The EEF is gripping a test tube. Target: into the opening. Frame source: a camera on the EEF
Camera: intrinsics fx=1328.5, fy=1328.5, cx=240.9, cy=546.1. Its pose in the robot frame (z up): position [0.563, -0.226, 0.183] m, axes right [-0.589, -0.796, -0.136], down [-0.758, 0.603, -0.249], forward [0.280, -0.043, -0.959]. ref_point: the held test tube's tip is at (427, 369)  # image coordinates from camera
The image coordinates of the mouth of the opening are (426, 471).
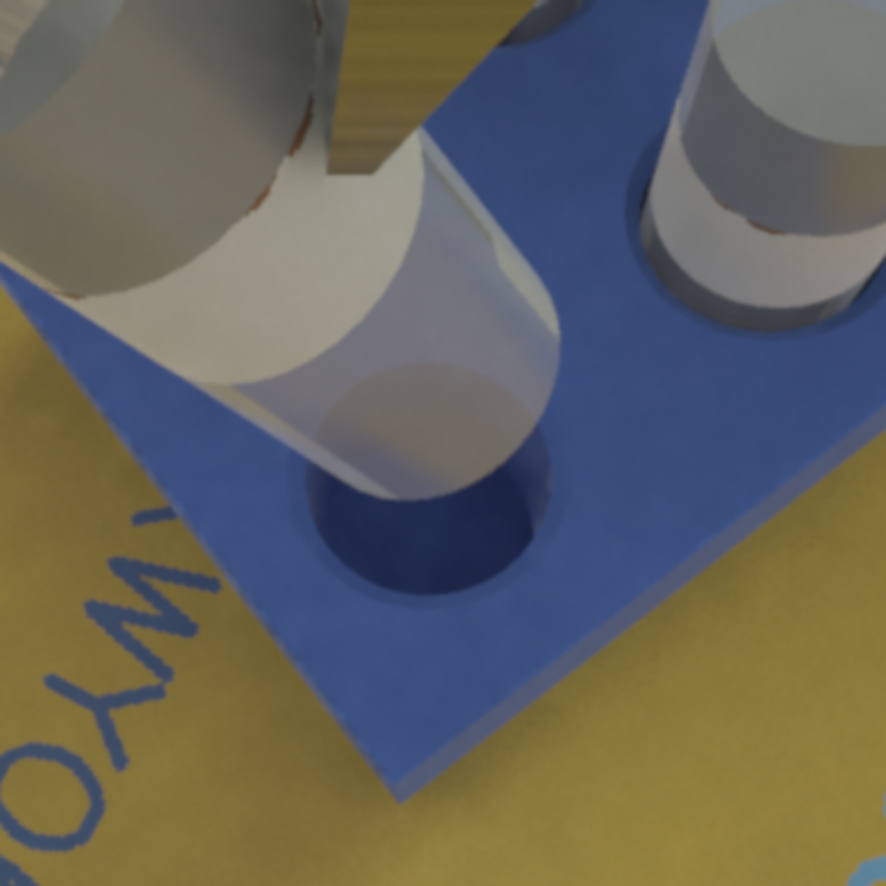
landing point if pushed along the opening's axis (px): (427, 448)
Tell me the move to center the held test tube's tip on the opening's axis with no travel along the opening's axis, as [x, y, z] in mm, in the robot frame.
[-2.1, 1.8, 0.0]
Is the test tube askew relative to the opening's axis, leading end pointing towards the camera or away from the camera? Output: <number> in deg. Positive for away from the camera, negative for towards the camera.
-0.8
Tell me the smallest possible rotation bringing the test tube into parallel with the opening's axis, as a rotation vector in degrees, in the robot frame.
[17, -14, 0]
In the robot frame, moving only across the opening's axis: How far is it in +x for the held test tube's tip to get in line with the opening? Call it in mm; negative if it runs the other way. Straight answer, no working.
-2.1
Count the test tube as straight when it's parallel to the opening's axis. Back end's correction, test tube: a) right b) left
a
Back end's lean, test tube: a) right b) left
b
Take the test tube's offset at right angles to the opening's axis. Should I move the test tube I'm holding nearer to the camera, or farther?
I should move it nearer.
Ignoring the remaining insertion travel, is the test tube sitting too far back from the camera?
Yes.
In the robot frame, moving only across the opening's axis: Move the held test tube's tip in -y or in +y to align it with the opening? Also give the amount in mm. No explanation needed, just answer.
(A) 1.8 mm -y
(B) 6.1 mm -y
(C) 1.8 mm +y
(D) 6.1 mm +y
C
